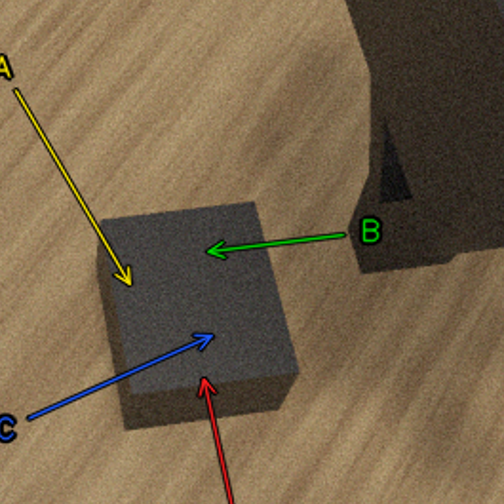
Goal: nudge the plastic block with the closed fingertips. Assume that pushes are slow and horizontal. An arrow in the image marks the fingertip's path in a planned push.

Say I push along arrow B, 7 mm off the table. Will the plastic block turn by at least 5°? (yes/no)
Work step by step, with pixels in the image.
The push goes from [343, 234] to [208, 251].
In the image, it goes mostly left.
The center of mass is at [190, 315]. Projected to the push's height, it's at [187, 324].
The push's line passes above the center of mass.
Pushing left, above the center of mass, turns it counterclockwise.
Answer: yes
